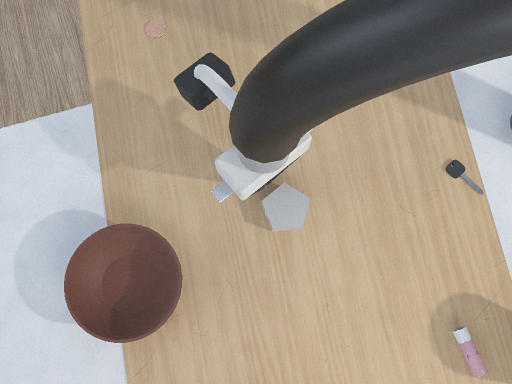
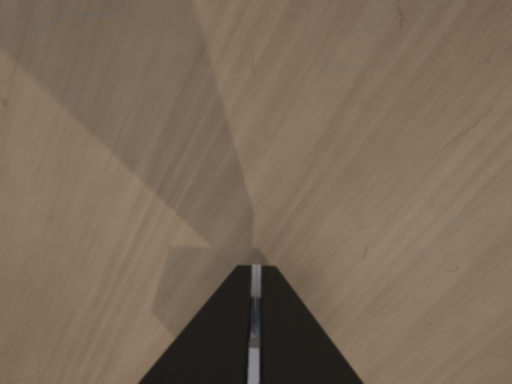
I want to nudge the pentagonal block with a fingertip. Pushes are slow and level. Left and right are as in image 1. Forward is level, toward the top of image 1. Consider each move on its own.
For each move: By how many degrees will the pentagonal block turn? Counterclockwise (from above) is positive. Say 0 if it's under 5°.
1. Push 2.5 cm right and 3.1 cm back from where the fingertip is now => 0
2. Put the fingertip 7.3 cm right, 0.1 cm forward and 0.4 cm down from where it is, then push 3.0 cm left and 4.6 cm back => -43
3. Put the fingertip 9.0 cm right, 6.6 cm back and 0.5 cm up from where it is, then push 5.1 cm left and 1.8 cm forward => -20
